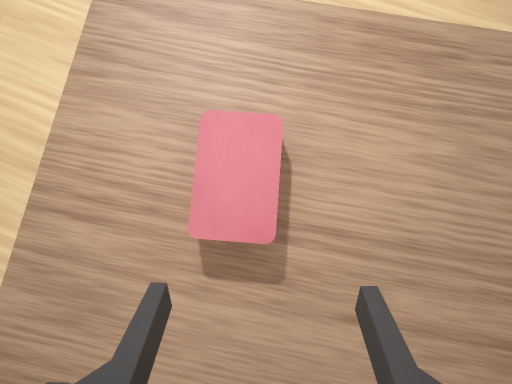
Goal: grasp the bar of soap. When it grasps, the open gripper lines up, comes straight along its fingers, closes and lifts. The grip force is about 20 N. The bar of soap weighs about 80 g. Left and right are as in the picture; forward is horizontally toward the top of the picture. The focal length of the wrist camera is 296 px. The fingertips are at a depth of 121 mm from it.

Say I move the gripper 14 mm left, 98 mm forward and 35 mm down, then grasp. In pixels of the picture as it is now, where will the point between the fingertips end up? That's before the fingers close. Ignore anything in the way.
[237, 109]

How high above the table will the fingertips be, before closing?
39 mm

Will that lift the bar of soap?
No

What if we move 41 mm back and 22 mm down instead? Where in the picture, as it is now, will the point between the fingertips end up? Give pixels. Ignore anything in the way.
[263, 380]

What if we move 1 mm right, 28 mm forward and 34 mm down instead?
[265, 229]
